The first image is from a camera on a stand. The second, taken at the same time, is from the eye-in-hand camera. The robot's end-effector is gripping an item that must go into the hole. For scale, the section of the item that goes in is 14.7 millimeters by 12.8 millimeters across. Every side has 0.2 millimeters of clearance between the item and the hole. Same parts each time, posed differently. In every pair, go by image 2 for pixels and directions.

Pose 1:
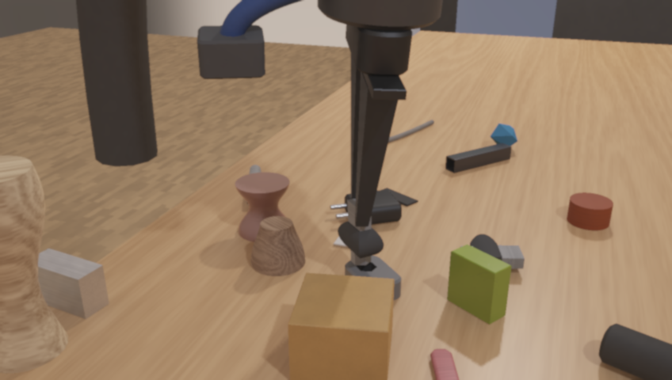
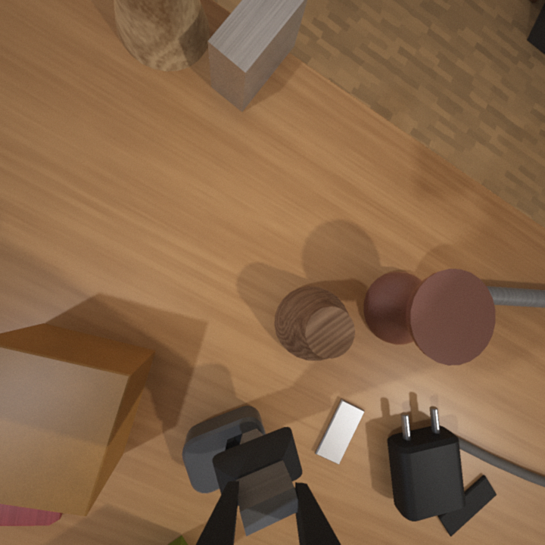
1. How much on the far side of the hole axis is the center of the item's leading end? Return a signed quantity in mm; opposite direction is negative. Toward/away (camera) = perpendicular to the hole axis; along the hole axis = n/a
-2

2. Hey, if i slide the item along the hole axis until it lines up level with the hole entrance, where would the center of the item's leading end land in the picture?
[252, 442]

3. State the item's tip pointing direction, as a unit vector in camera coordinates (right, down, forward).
[-0.22, 0.05, 0.98]

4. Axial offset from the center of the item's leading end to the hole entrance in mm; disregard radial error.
1 mm

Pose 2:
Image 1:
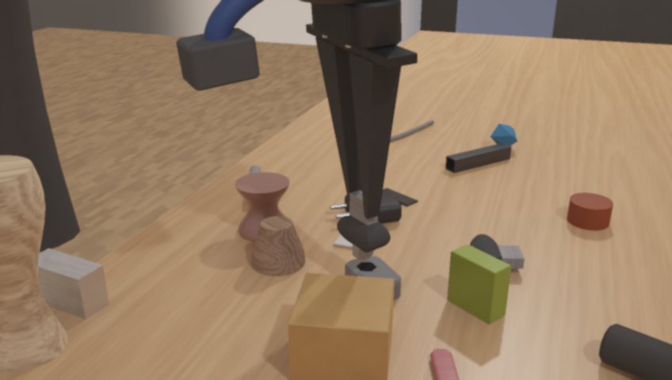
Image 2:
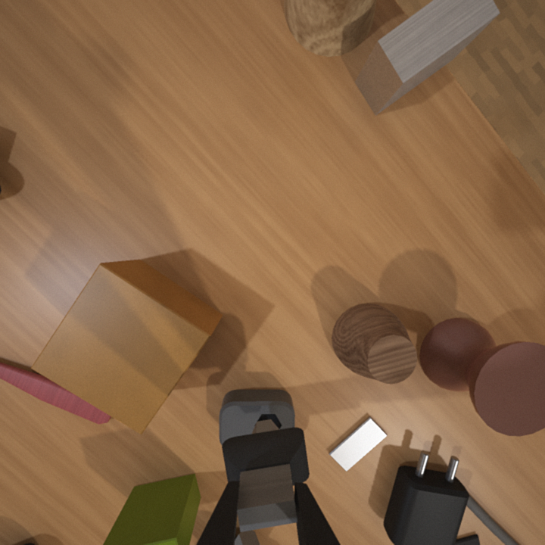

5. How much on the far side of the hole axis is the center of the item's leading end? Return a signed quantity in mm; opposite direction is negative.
-4

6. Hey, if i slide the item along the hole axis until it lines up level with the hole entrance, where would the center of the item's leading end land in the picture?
[265, 418]

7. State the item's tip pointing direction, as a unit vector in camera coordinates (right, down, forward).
[-0.04, -0.10, 0.99]

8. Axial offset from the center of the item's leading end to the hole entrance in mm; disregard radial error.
11 mm

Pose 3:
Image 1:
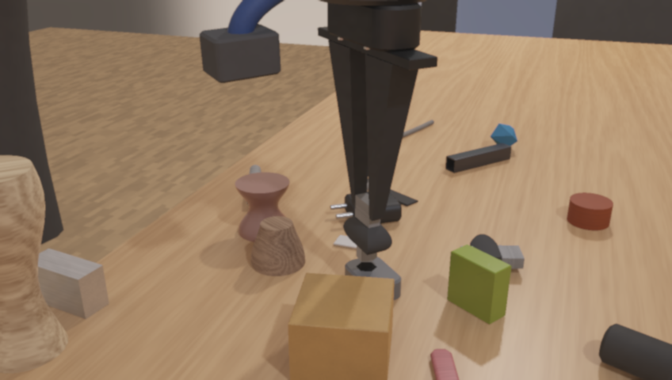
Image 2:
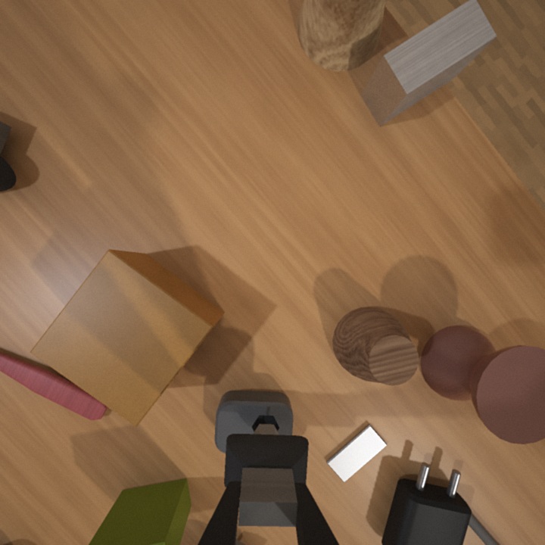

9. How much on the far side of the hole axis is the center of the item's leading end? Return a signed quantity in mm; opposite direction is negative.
0

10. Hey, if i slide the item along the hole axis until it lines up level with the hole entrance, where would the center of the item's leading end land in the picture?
[265, 427]

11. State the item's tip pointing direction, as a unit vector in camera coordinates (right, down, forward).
[-0.05, -0.03, 1.00]

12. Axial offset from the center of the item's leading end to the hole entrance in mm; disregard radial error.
8 mm

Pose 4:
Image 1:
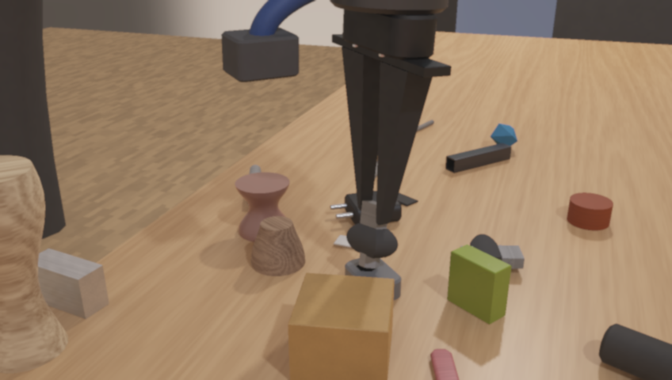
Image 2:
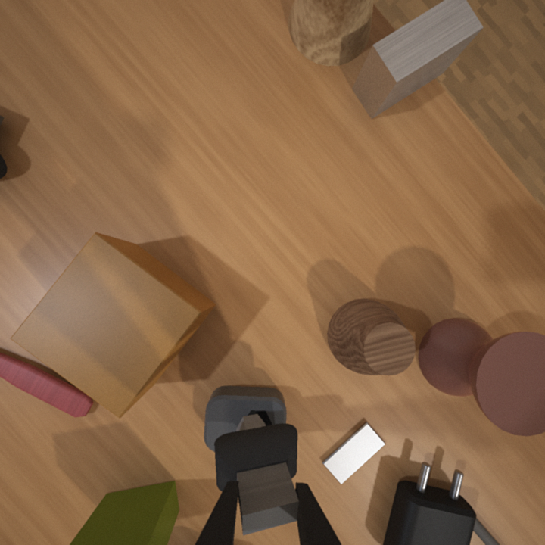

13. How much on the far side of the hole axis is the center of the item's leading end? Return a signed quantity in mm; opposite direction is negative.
0

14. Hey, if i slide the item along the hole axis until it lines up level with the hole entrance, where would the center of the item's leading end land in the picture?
[250, 423]

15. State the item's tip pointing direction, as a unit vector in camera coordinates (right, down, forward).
[-0.24, -0.21, 0.95]

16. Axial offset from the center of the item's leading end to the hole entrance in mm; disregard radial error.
2 mm
